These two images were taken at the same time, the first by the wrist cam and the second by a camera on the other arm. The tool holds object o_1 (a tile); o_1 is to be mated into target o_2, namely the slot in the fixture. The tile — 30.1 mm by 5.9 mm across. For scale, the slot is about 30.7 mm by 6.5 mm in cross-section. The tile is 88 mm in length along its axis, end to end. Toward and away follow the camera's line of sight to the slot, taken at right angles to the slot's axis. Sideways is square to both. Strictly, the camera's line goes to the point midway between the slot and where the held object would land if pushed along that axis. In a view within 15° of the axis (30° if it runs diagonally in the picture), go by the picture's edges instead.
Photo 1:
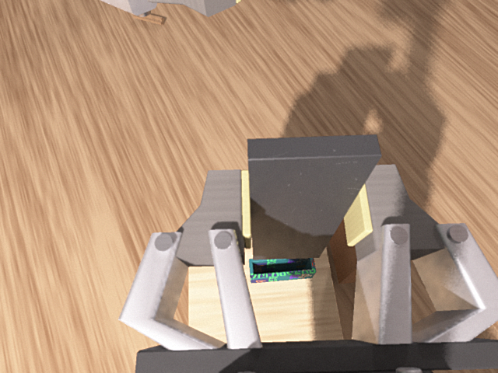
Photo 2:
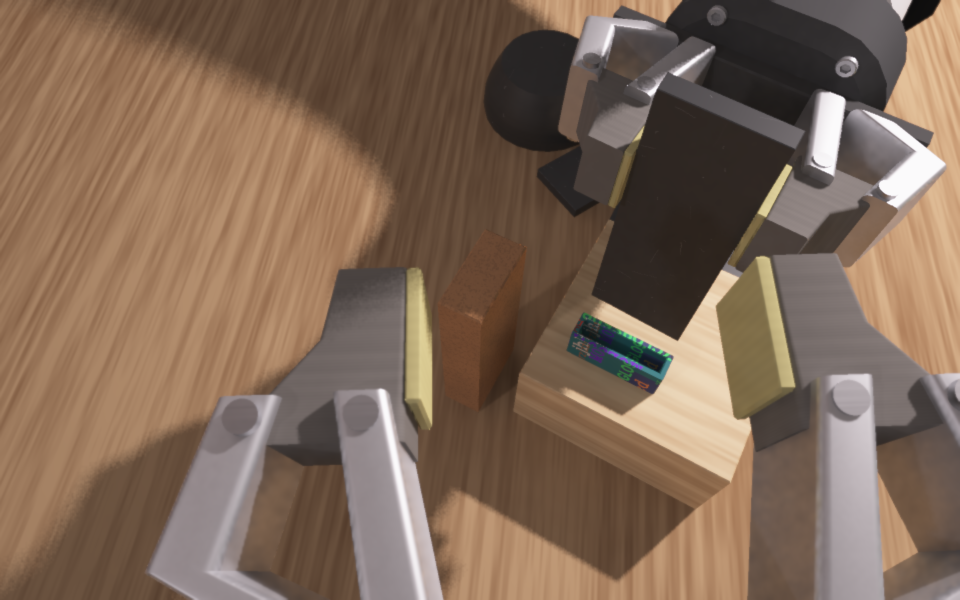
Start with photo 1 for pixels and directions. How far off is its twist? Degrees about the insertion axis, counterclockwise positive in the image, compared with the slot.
-3
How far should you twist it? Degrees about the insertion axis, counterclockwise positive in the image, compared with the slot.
+3
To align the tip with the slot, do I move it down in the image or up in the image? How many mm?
0.1 mm up
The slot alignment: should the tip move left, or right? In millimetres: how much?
0.0 mm
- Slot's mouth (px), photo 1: (282,265)
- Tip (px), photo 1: (285,252)
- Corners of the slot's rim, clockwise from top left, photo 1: (252,262), (310,257), (312,269), (253,274)
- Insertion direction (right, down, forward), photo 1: [0.02, 0.45, 0.89]
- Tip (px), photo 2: (637,311)
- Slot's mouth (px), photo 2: (622,345)
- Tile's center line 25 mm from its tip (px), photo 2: (656,269)
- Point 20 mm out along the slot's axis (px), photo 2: (634,318)
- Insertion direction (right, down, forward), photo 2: [-0.01, 0.48, 0.88]
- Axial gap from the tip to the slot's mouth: 25.0 mm
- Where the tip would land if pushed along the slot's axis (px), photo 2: (622,345)
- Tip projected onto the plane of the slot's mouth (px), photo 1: (282,265)
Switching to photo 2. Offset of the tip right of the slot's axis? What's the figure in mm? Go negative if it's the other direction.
0.0
